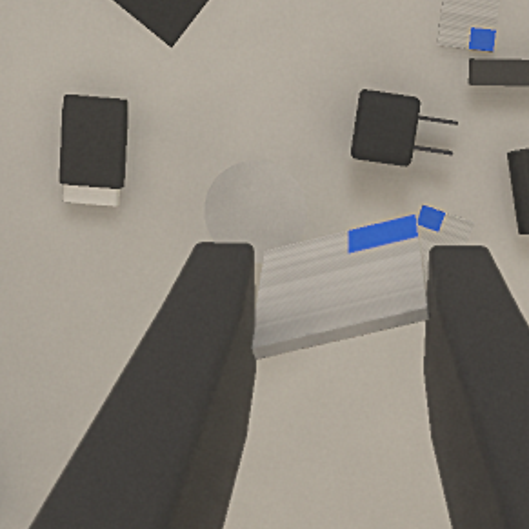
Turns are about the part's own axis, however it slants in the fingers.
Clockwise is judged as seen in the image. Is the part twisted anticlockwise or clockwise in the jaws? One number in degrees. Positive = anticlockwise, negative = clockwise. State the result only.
16

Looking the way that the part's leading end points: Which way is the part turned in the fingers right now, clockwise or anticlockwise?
anticlockwise
